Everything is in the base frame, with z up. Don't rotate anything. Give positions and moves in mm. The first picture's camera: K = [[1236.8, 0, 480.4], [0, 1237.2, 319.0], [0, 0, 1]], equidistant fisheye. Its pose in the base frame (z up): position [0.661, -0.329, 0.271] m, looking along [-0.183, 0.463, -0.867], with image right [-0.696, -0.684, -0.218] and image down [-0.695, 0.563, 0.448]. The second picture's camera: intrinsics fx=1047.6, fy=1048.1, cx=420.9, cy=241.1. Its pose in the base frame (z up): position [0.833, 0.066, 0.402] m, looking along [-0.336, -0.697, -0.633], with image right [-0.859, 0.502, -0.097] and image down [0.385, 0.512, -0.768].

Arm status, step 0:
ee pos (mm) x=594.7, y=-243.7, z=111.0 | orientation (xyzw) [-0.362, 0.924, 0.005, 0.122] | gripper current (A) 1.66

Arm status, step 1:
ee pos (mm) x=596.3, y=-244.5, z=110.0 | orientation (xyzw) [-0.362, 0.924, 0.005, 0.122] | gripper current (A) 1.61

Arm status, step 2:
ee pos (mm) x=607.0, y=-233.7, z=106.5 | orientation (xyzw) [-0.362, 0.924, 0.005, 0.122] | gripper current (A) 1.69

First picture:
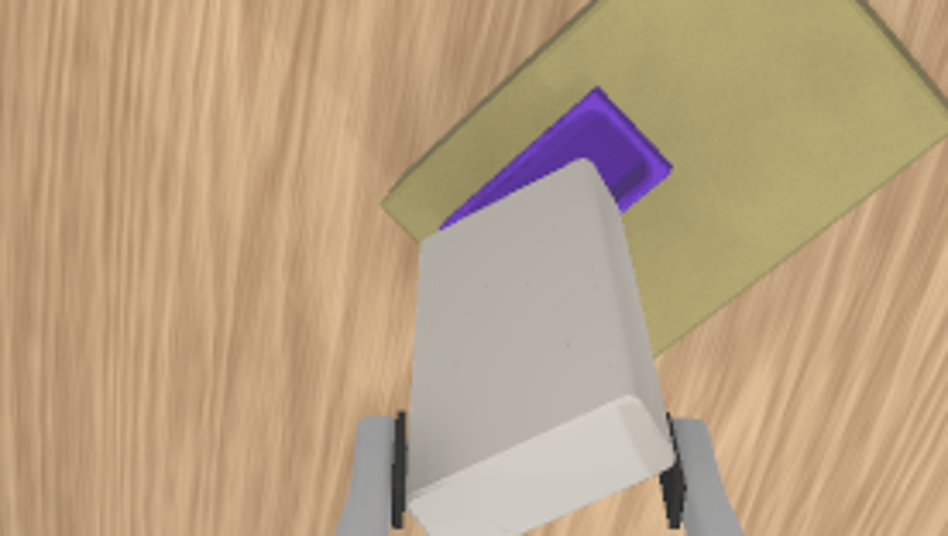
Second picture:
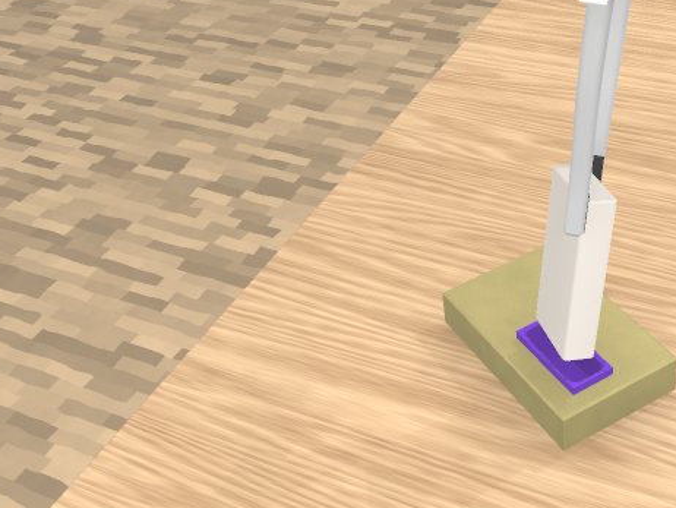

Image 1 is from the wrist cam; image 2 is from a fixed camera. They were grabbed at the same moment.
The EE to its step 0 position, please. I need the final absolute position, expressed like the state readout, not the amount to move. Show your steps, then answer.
Now at x=607.0, y=-233.7, z=106.5
Move by x=-12.3, y=-10.0, z=4.5
x: 607.0 - 12.3 = 594.7
y: -233.7 - 10.0 = -243.7
z: 106.5 + 4.5 = 111.0
Final answer: x=594.7, y=-243.7, z=111.0
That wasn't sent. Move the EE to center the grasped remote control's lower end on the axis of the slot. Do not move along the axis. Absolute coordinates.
x=604.5, y=-237.7, z=106.5
